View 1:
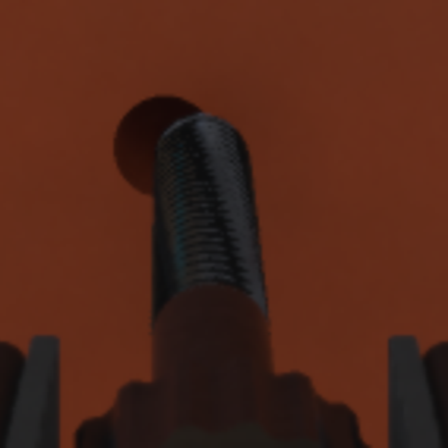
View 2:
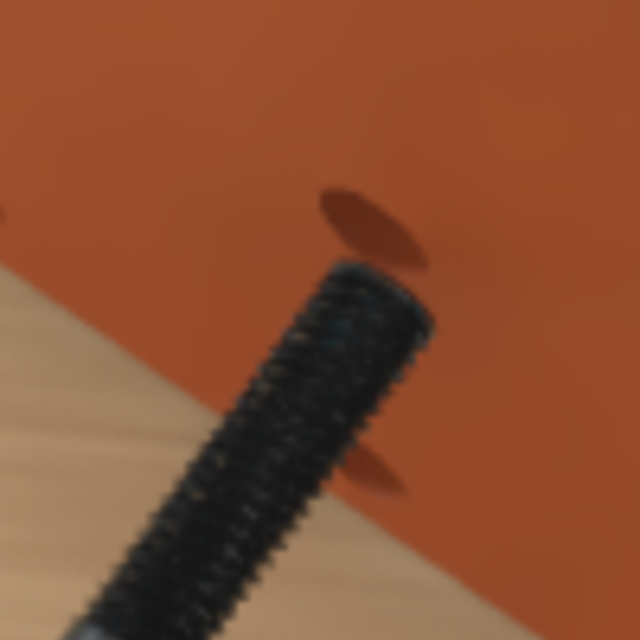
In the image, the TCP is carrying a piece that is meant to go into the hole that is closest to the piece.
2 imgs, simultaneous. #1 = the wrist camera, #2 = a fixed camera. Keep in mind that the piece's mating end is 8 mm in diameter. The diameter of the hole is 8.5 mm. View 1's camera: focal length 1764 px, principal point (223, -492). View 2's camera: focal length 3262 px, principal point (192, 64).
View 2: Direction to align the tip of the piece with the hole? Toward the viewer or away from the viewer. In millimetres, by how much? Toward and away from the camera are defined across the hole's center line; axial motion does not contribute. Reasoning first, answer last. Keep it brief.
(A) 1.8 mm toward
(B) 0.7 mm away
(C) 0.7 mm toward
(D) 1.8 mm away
View 2: tip at (386, 295), hole at (373, 235)
View 1: tip at (201, 159), hole at (165, 147)
Let g be the gap along the axis, d the offset away from view 2's camera, and s the offset to the right in view 2
s ≈ 3.0 mm
In view 2 it looks 2.4 mm out along the axis: 0.93 g + 0.38 d = 2.4
In view 1 it looks 0.7 mm out along the axis: 0.32 g + 0.94 d + 0.15 s = 0.7
Solving: g = 2.9 mm, d = -0.7 mm
Answer: B

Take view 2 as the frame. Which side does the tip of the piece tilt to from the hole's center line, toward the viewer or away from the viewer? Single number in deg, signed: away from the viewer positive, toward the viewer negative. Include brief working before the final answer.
Tip at (386, 295)
20 mm back along its center line: (200, 555)
If it were straight, that would be at (189, 540)
The difference has a component of 6.4 px away from the viewer
At about 4.69 px/mm, that's 6.4 / 4.69 = 1.4 mm
Its back end leans asin(1.4 / 20) = 4° that way, so its tip points toward the viewer
Answer: -4

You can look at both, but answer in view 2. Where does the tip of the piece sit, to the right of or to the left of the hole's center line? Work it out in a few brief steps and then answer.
Tip at (386, 295), hole at (373, 235)
Gap along the axis ≈ 2.9 mm
Pushed straight in, it lands at (413, 261)
Its miss has a component of 48.0 px to the right
Scale that way ≈ 16.18 px/mm
Offset = 48.0 / 16.18 = 3.0 mm
Answer: Right
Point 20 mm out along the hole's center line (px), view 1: (155, 242)
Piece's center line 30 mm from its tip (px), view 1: (212, 358)
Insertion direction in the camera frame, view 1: [0.00, 0.02, 1.00]
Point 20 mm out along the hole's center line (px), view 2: (178, 474)
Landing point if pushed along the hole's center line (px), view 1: (202, 147)
